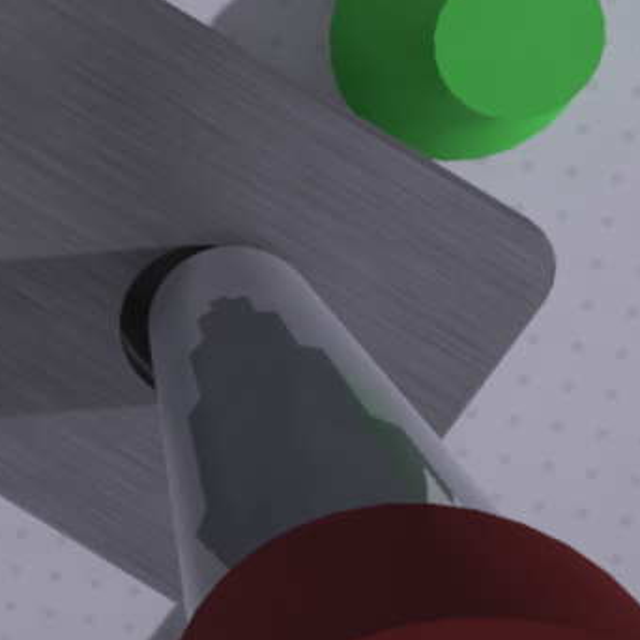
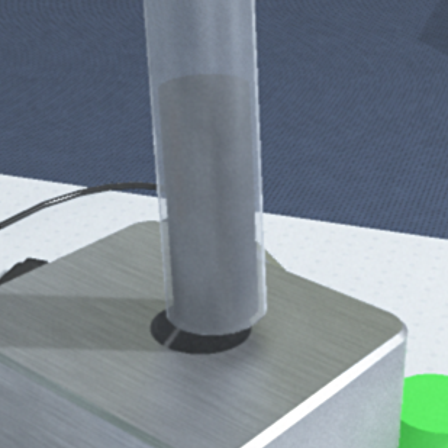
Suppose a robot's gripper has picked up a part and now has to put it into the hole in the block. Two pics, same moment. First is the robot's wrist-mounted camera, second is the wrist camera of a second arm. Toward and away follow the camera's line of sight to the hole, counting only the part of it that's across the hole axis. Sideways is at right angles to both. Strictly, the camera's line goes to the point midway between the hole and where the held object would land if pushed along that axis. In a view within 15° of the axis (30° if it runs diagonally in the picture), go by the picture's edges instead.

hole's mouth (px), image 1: [203, 325]
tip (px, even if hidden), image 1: [232, 326]
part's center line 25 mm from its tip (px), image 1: [252, 370]
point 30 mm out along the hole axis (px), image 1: [234, 385]
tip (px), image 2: [216, 313]
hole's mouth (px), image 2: [201, 326]
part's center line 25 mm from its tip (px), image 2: [212, 234]
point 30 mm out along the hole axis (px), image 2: [201, 234]
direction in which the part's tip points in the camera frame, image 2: [0.04, 0.93, 0.35]
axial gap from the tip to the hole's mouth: 4 mm
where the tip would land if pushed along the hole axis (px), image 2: [216, 326]
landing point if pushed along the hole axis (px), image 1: [228, 319]

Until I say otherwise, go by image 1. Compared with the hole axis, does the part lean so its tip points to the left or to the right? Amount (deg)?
2.3 degrees right

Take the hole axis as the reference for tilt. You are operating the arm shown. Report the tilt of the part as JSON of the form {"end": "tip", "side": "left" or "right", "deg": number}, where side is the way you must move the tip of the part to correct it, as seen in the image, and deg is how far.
{"end": "tip", "side": "left", "deg": 2.3}

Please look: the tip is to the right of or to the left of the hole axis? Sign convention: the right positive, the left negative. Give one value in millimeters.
4

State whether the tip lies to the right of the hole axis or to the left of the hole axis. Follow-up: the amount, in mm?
4 mm right

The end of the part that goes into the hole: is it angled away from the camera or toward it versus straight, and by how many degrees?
Away from the camera, 3.8°

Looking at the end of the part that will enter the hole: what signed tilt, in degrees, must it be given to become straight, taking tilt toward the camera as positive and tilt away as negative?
3.8°
